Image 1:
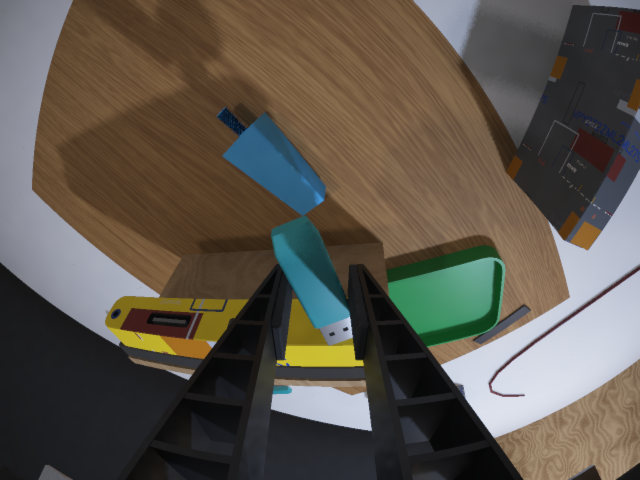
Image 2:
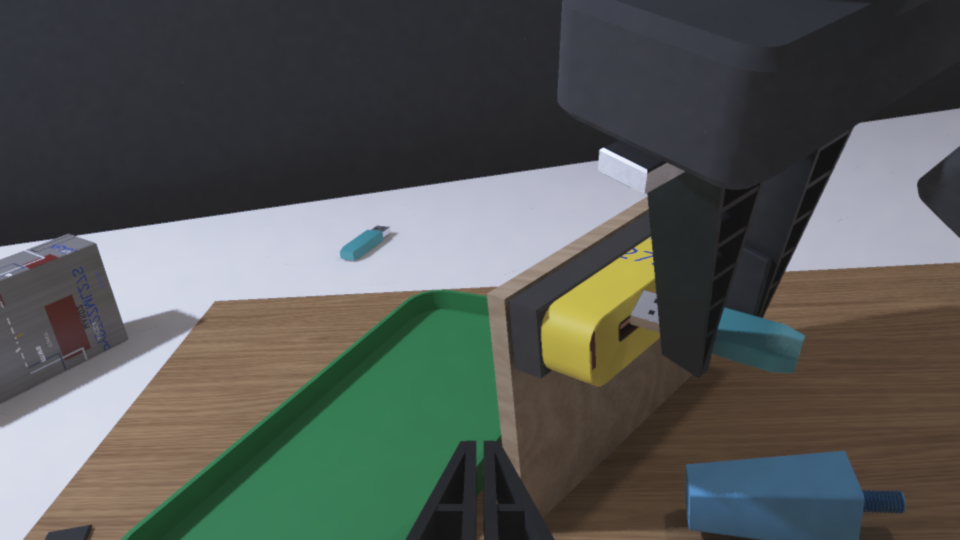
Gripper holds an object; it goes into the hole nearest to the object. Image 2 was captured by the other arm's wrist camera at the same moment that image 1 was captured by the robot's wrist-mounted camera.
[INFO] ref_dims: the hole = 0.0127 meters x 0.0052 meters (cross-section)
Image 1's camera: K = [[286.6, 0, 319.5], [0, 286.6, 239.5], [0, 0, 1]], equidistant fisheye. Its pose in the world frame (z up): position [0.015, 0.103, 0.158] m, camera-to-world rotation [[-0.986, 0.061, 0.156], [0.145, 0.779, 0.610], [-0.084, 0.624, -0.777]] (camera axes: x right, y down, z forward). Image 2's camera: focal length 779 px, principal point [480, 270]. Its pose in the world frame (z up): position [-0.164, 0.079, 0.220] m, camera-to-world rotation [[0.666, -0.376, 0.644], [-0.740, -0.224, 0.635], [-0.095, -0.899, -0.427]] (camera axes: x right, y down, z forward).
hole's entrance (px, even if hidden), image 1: [338, 324]
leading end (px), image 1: [342, 337]
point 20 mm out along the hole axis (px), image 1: [333, 293]
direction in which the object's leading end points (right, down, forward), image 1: [0.35, 0.83, 0.44]
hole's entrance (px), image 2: [630, 324]
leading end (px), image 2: [636, 306]
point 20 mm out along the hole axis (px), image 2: [686, 341]
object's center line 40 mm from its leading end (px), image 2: [765, 344]
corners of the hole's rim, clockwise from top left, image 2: [619, 325], [640, 309], [640, 322], [620, 339]
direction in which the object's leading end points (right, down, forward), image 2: [-0.88, -0.26, 0.40]
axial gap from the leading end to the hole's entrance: 3.7 mm
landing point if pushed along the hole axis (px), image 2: [626, 303]
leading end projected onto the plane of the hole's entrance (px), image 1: [343, 342]
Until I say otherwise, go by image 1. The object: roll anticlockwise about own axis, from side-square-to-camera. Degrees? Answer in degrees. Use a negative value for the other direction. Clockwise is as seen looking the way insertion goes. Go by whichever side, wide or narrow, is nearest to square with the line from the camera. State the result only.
-9
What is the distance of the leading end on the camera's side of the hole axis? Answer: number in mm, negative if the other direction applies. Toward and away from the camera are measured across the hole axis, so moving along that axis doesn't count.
8.8
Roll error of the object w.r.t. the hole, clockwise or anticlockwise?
anticlockwise
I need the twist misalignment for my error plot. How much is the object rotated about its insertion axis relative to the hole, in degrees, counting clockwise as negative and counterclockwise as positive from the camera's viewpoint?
14°
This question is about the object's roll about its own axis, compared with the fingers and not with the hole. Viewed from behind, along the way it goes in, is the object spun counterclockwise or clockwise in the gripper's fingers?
counterclockwise
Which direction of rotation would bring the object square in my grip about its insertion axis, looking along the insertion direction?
Clockwise
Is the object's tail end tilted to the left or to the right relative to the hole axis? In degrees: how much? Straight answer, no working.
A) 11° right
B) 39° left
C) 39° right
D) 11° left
D
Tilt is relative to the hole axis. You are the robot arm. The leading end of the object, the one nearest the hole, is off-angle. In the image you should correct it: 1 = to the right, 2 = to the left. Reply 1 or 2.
2
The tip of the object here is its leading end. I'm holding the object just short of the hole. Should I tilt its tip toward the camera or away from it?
Away from the camera.
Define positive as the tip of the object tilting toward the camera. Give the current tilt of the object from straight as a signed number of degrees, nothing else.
11
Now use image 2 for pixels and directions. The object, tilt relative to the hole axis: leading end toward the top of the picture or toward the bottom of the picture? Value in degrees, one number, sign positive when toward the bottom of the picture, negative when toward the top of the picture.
0
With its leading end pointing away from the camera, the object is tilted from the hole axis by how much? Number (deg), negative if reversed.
-16
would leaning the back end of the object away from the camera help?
no
